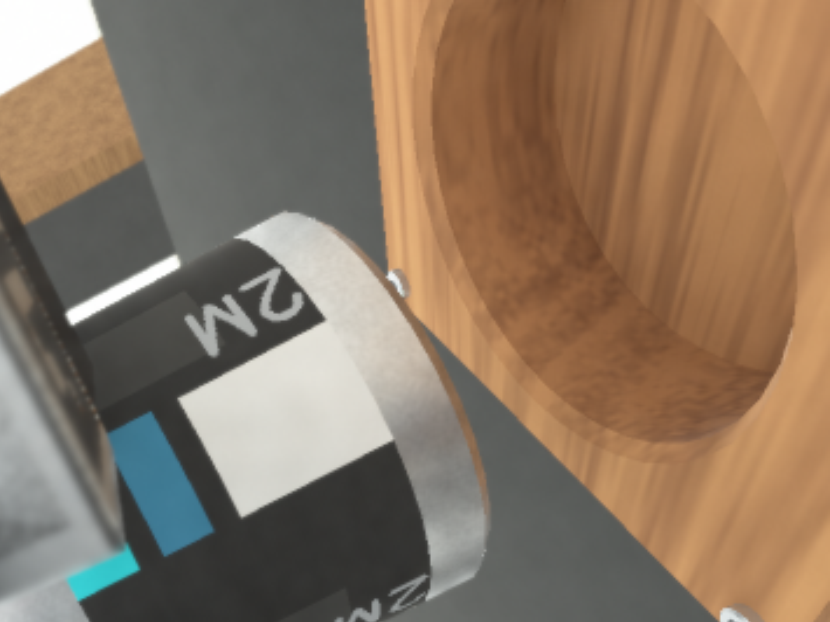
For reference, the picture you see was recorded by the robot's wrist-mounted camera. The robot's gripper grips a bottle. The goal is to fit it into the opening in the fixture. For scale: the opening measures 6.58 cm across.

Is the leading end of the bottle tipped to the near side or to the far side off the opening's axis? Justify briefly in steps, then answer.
If it were straight, the bottle would be seen about 75° from end-on
It's seen about 72° from end-on
Its rear end leans 75 - 72 = 3° to the near side, so its leading end points to the far side
Answer: far side
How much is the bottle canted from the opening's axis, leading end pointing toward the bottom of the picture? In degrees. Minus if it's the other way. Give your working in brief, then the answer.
Leading end at [368, 398]
30 mm back along its center line: [200, 485]
If it were straight, that would be at [197, 481]
The difference has a component of 3.8 px toward the bottom of the picture
At about 6.08 px/mm, that's 3.8 / 6.08 = 0.6 mm
Its rear end leans asin(0.6 / 30) = 1° that way, so its leading end points toward the top of the picture
Answer: -1
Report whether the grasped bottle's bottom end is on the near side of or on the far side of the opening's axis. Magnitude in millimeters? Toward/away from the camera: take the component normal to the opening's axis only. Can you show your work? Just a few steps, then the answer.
Leading end at [368, 398], opening at [555, 223]
Gap along the axis ≈ 25.1 mm
Pushed straight in, it lands at [517, 325]
Its miss has a component of 76.4 px to the far side
Scale that way ≈ 3.71 px/mm
Offset = 76.4 / 3.71 = 20.6 mm
Answer: 20.6 mm to the far side
